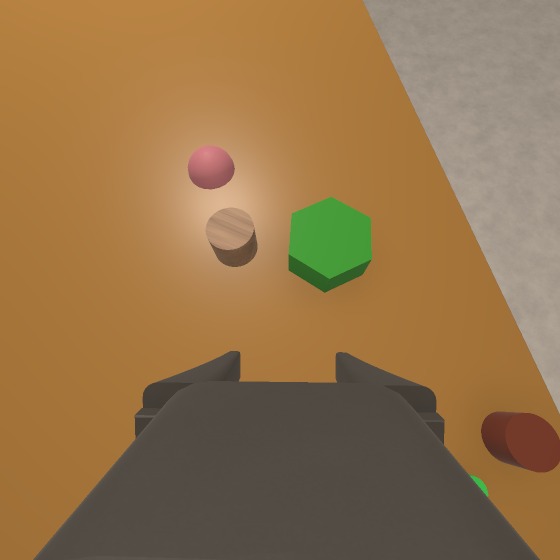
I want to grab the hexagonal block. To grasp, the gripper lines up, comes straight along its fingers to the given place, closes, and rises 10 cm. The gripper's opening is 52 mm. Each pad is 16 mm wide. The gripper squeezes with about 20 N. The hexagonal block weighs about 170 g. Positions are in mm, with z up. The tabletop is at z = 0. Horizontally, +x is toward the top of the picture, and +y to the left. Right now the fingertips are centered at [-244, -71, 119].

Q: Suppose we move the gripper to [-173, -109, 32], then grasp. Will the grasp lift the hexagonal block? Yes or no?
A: No

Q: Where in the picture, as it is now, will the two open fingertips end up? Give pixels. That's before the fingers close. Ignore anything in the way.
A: [299, 292] and [358, 292]

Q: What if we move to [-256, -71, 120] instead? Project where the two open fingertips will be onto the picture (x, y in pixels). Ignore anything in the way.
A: [239, 387] and [337, 389]

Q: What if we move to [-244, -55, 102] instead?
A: [218, 367] and [304, 368]
